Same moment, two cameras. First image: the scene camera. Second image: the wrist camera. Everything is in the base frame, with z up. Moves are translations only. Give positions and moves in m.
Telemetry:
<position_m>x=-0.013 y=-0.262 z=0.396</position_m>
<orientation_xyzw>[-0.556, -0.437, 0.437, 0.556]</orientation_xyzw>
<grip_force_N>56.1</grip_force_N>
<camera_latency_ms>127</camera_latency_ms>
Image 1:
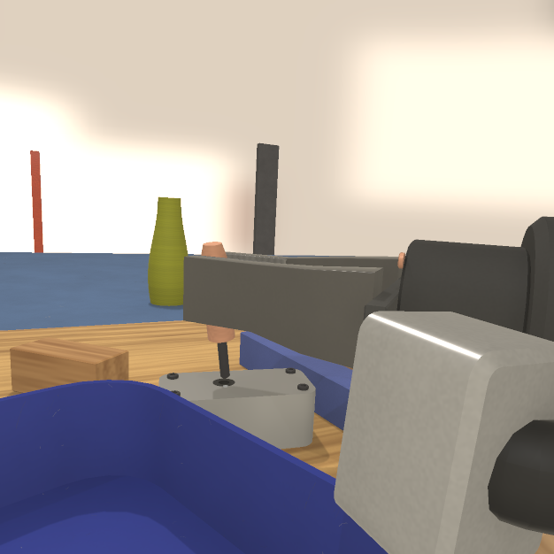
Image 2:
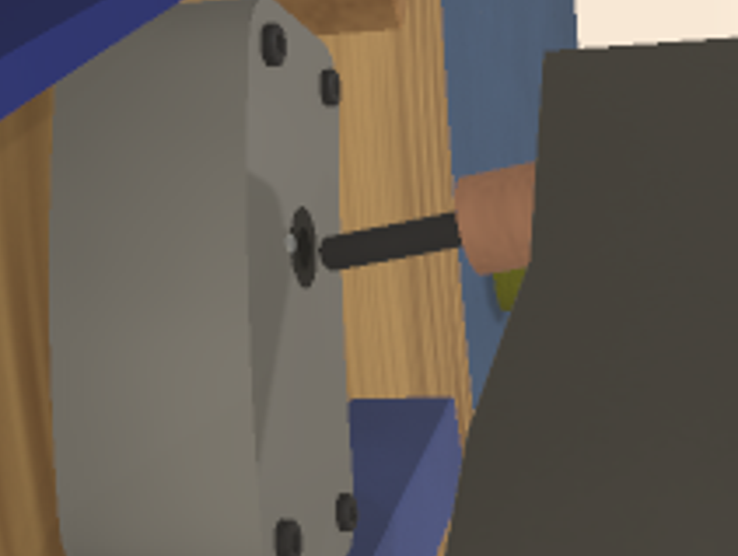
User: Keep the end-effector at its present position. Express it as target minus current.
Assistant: x=0.000 y=0.000 z=0.000

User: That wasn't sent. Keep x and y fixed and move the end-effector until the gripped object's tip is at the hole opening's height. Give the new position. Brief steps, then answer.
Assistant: Now at x=-0.013 y=-0.262 z=0.396
Move by x=0.000 y=0.000 z=-0.002
x: -0.013 + 0.000 = -0.013
y: -0.262 + 0.000 = -0.262
z: 0.396 - 0.002 = 0.394
Answer: x=-0.013 y=-0.262 z=0.394

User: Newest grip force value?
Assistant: 56.1 N
